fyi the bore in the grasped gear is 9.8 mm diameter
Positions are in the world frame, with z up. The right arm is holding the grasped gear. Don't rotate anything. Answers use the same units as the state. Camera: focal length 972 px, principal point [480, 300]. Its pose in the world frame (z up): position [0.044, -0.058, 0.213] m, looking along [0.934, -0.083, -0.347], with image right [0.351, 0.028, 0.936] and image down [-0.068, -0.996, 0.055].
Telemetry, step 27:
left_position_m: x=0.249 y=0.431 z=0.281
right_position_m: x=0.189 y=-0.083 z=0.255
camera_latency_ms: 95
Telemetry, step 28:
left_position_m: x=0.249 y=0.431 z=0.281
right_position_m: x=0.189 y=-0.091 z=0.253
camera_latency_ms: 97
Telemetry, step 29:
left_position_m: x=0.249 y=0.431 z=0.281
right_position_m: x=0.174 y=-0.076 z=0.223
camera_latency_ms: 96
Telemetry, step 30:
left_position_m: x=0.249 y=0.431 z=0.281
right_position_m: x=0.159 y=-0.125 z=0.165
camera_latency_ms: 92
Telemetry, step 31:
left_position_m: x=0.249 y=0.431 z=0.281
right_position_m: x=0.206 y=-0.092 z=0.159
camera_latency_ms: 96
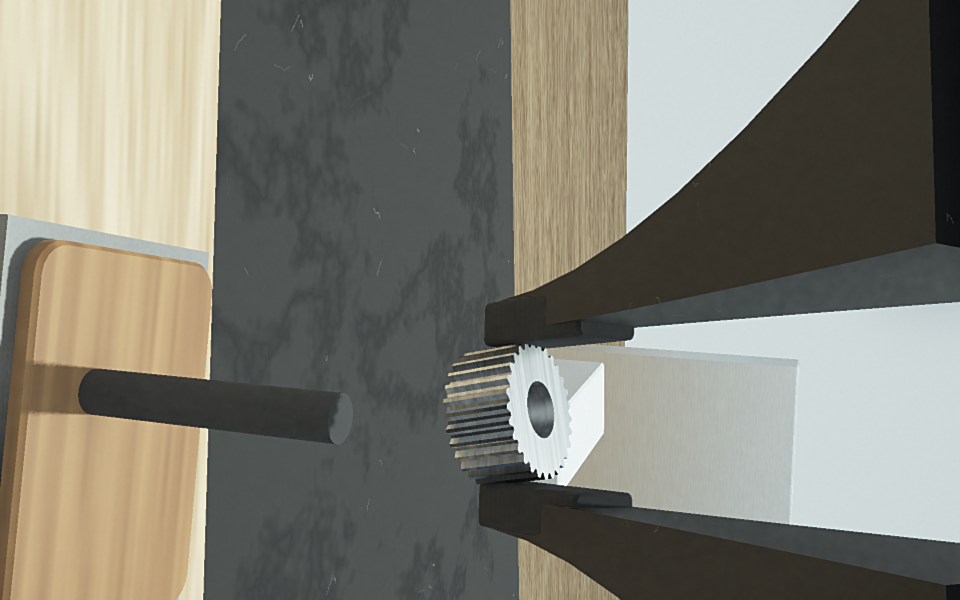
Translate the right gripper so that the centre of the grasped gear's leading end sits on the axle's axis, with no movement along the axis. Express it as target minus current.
x=-0.004 y=-0.002 z=0.000
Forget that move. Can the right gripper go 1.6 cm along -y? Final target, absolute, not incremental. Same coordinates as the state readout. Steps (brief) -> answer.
Now at x=0.206 y=-0.092 z=0.159
Move by x=0.000 y=-0.016 z=0.000
x: 0.206 + 0.000 = 0.206
y: -0.092 - 0.016 = -0.108
z: 0.159 + 0.000 = 0.159
So: x=0.206 y=-0.108 z=0.159
